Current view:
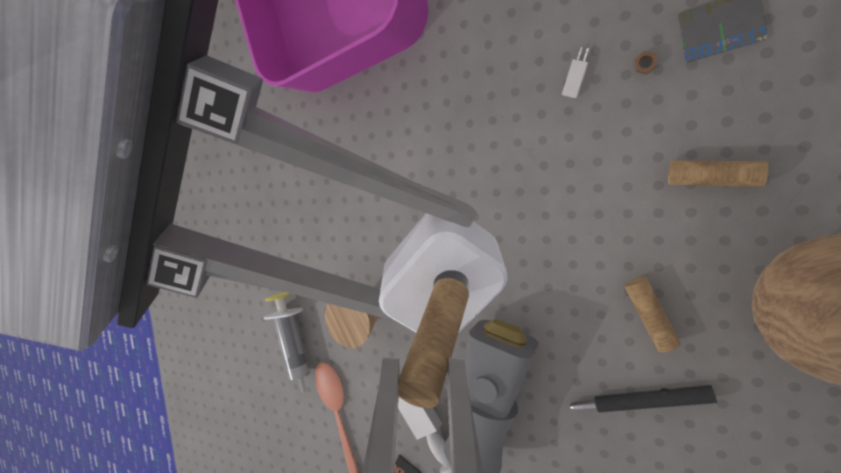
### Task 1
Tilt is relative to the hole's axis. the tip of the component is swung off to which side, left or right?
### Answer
right
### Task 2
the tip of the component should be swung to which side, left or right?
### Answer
left
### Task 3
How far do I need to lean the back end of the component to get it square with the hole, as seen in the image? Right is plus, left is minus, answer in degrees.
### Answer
18°
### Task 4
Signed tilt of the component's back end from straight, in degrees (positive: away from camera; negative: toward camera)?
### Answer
+10°
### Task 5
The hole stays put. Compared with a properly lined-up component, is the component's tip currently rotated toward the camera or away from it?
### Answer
The tip is rotated 10° toward the camera.
